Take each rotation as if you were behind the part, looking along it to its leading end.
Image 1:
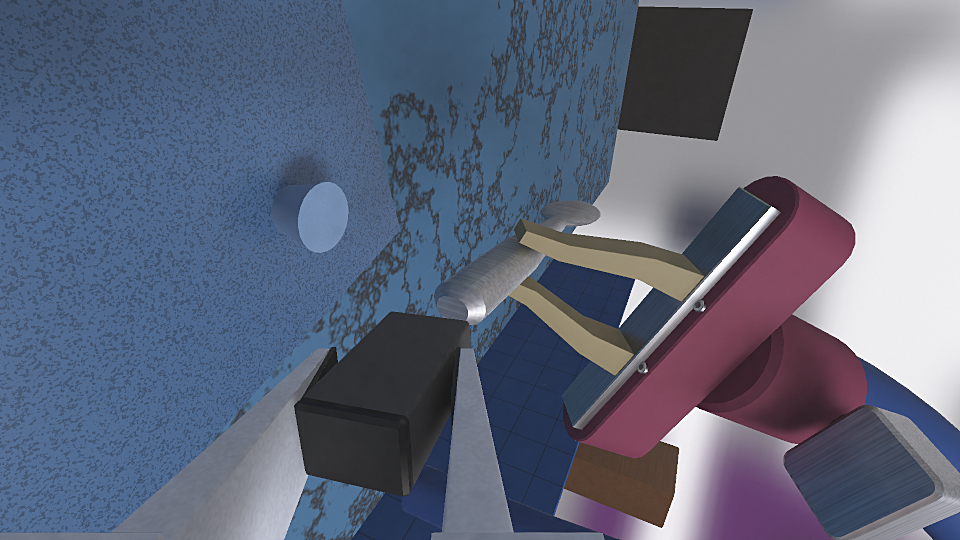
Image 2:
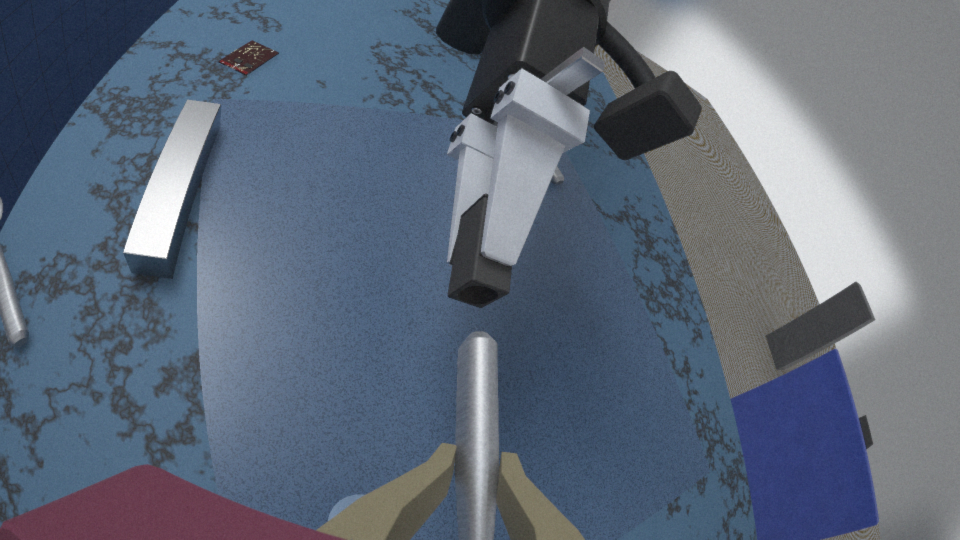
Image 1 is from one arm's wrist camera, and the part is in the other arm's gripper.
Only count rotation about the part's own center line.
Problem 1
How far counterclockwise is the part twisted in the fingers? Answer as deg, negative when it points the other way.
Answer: -24
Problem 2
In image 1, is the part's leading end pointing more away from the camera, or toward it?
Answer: toward
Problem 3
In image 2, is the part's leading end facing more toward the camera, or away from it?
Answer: away
